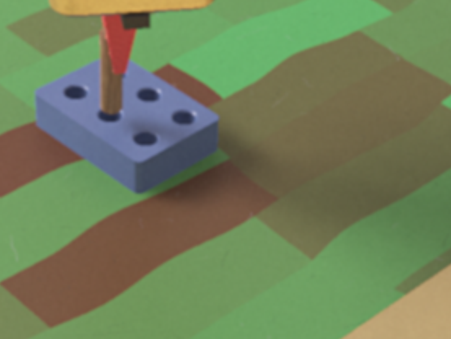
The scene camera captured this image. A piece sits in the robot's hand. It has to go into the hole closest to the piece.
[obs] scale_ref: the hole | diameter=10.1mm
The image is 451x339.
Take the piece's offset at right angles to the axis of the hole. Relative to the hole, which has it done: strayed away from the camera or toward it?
toward

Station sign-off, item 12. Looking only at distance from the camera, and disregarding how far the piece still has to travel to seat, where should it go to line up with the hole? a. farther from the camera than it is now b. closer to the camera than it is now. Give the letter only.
a

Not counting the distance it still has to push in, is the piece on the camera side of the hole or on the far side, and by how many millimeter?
On the camera side, 5.1 mm.
